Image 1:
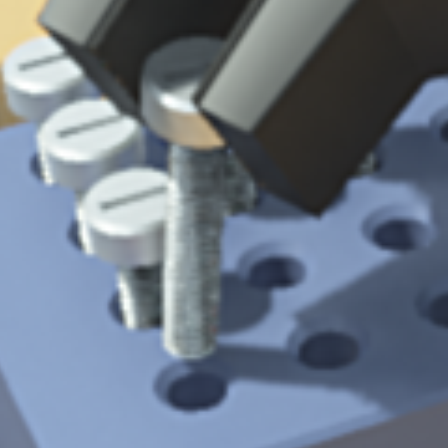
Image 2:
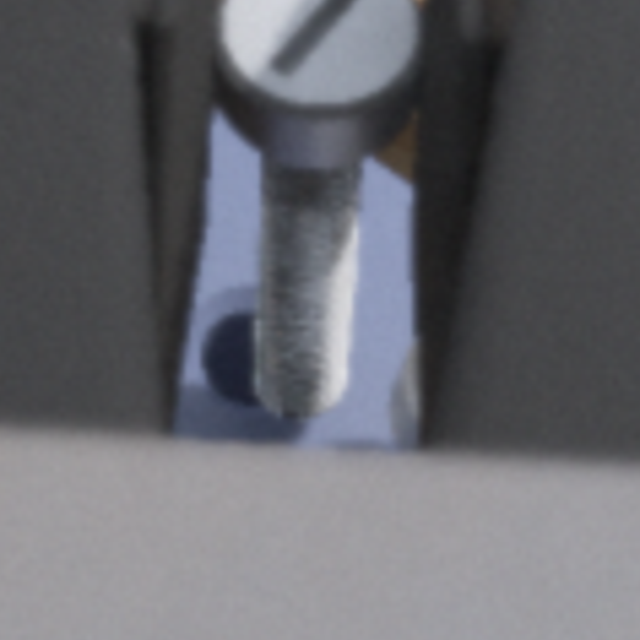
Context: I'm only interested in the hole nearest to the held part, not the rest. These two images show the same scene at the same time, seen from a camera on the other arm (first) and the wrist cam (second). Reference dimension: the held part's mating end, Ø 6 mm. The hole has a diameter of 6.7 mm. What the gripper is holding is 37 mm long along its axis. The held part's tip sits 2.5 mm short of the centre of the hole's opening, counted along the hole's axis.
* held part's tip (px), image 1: (190, 341)
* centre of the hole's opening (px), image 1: (195, 383)
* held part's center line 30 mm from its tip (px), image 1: (199, 127)
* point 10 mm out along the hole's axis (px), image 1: (186, 310)
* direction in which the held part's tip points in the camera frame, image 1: [-0.03, 0.72, 0.70]
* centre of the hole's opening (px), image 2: (252, 348)
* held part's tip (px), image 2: (299, 379)
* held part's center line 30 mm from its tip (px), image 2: (315, 104)
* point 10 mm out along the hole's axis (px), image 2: (280, 269)
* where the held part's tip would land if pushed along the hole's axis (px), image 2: (292, 398)
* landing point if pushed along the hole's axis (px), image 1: (192, 358)
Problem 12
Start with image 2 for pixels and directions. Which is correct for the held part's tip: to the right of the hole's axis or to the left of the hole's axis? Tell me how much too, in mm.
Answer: right, 3.6 mm
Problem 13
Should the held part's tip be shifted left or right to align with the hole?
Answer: left
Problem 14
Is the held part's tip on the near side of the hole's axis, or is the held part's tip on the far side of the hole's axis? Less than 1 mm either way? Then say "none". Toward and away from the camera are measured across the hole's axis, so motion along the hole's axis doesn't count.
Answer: near side
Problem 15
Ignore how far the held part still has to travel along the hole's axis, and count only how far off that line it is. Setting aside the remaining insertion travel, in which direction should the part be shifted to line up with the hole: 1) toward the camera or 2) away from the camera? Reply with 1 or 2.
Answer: 2
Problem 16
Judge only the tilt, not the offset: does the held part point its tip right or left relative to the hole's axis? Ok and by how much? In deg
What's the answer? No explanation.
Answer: right, 9.1 degrees
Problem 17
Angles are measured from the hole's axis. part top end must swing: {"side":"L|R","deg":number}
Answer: {"side":"R","deg":9.1}
